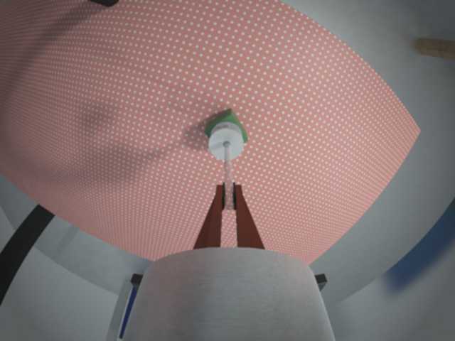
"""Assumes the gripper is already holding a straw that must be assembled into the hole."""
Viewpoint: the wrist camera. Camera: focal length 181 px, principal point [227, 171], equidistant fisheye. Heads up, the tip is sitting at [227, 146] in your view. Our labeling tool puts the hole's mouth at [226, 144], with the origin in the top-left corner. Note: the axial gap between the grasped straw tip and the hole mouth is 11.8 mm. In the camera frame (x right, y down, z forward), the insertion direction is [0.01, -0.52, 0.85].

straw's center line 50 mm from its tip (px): [228, 167]
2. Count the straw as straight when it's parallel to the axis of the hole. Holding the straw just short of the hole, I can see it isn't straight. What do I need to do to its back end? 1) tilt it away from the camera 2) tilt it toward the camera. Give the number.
2
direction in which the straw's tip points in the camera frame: [-0.02, -0.56, 0.83]
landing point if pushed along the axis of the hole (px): [227, 142]
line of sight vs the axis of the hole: 23°
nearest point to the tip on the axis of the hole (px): [226, 148]
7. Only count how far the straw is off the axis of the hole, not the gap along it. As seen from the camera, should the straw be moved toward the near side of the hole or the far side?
far
